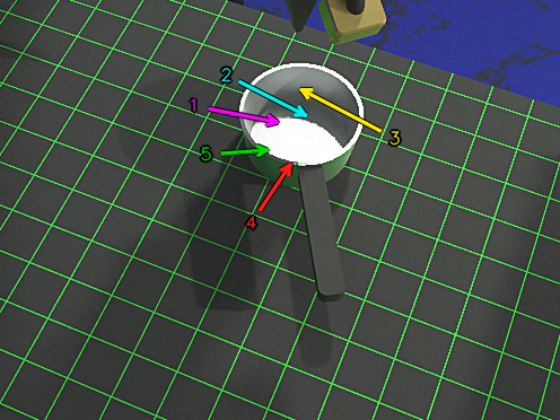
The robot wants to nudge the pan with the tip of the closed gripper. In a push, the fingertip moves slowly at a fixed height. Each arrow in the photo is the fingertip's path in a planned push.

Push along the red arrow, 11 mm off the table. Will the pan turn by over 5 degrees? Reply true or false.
false
